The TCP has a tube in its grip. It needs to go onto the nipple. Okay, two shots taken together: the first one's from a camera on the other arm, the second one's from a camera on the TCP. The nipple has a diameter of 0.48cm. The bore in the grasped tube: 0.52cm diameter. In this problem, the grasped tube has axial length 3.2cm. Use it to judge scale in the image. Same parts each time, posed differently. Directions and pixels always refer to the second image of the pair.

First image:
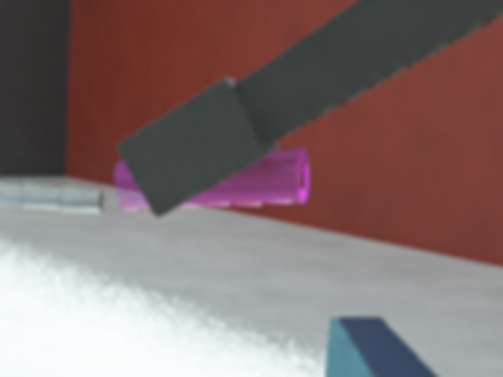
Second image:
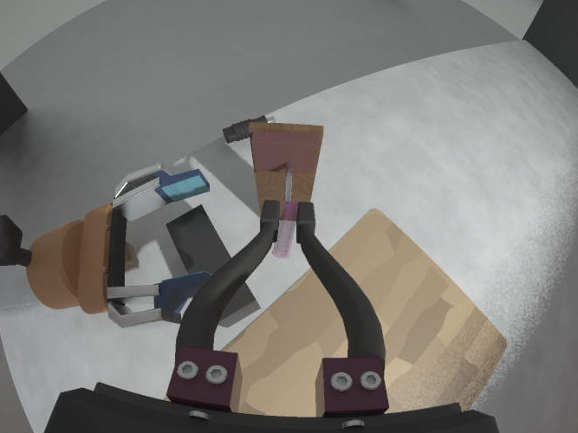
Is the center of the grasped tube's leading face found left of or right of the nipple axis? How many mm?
right, 2.7 mm
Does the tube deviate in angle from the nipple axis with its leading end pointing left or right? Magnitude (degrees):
right, 7.9°
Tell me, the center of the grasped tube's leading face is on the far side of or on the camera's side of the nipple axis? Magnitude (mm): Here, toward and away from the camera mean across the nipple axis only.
camera's side, 2.9 mm
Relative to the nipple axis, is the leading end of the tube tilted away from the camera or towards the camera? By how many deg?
away, 6.5°
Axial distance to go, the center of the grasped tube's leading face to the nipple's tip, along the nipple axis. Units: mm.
3.2 mm

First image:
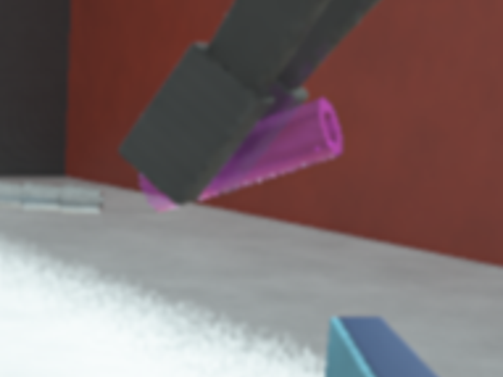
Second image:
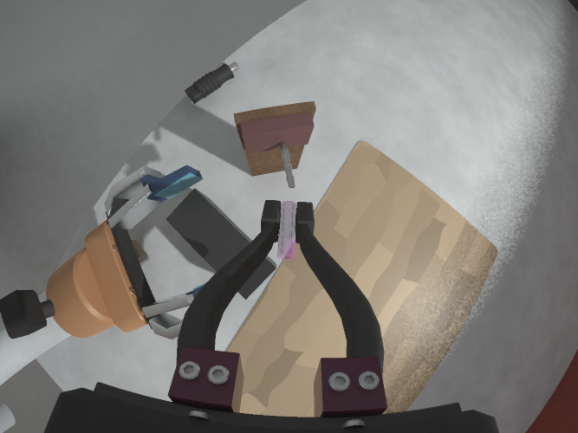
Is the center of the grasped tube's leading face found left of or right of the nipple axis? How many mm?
left, 3.7 mm
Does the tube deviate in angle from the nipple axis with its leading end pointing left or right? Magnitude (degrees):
right, 12.1°
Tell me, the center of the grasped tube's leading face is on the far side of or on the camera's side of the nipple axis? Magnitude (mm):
camera's side, 3.6 mm
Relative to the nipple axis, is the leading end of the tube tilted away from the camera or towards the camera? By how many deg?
away, 22.4°
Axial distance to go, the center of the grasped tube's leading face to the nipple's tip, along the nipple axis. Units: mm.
9.7 mm
